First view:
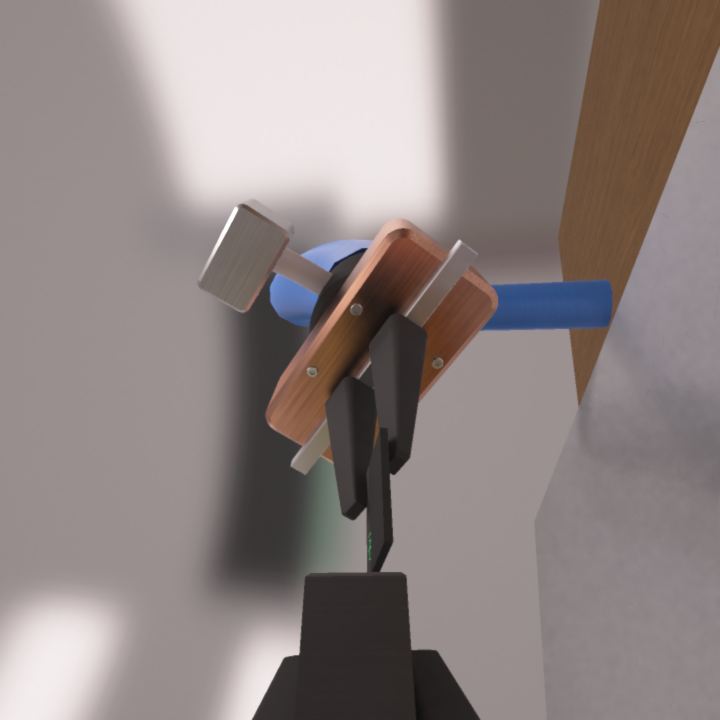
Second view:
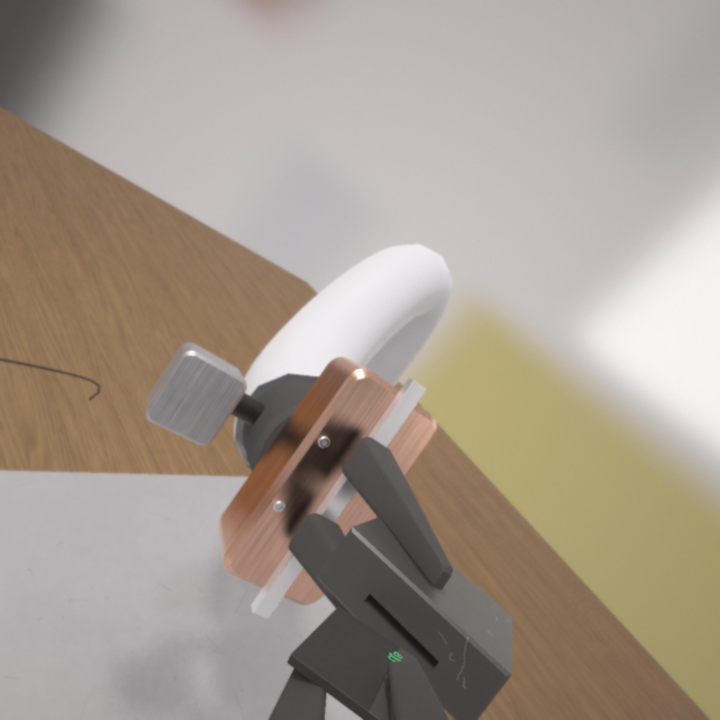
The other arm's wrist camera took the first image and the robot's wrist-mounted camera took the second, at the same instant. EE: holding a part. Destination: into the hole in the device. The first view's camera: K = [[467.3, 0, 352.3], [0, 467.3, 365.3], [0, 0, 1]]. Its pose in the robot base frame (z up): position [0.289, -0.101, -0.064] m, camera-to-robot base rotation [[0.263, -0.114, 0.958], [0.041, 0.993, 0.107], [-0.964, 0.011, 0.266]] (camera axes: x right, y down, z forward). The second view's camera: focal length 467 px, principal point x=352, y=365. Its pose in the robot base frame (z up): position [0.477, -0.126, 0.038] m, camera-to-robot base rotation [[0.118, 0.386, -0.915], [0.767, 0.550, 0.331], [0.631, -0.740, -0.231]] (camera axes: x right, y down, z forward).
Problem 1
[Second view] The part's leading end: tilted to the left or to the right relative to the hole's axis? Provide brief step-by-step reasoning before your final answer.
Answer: Leading end at x=375, y=635
30 mm back along its center line: x=340, y=690
If it were straight, that would be at x=335, y=684
The difference has a component of 5.8 px to the right
At about 4.67 px/mm, that's 5.8 / 4.67 = 1.2 mm
Its back end leans asin(1.2 / 30) = 2° that way, so its leading end points to the left
Answer: Left

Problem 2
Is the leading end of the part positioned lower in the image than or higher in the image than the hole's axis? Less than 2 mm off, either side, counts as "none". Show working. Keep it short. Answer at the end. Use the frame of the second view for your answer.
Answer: Leading end at x=375, y=635, hole at x=400, y=630
Gap along the axis ≈ 9.4 mm
Pushed straight in, it lands at x=384, y=624
Its miss has a component of 4.4 px toward the top of the picture
Scale that way ≈ 3.92 px/mm
Offset = 4.4 / 3.92 = 1.1 mm
Answer: none

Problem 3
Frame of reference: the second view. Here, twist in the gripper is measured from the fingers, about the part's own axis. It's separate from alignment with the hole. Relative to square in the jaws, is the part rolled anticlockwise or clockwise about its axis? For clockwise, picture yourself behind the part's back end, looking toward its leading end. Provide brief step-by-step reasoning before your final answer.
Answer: Across its leading end, its midline runs from x=337, y=609 to x=416, y=663
Square in the fingers, that would run from x=332, y=631 to x=421, y=639
So it's rolled about 27° clockwise
Answer: Clockwise

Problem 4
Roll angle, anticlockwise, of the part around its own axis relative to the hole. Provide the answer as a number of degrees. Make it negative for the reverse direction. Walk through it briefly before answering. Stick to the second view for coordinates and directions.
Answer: Across its leading end, its midline runs from x=337, y=609 to x=416, y=663
Matched to the hole, that would run from x=341, y=601 to x=412, y=671
So it's rolled about 11° anticlockwise
Answer: 11

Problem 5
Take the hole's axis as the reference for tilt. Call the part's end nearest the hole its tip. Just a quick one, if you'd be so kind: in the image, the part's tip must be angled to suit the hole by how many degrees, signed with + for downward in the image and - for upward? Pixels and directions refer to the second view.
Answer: +2°

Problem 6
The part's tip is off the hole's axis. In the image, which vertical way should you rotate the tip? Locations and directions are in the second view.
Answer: Down

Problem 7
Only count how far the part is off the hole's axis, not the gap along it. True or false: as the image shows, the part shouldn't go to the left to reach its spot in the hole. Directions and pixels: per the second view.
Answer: True

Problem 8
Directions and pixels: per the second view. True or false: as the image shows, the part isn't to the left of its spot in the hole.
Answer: False
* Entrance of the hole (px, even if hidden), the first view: x=372, y=612
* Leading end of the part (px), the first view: x=379, y=564
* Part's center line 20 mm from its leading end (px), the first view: x=377, y=489
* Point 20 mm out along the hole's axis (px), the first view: x=371, y=528
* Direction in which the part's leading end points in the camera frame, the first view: [-0.01, 0.71, -0.71]
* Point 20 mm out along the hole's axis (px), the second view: x=381, y=657
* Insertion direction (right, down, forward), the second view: [0.32, 0.20, 0.93]
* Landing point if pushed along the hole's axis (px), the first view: x=380, y=606

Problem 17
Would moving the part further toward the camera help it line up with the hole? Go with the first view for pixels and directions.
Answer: No
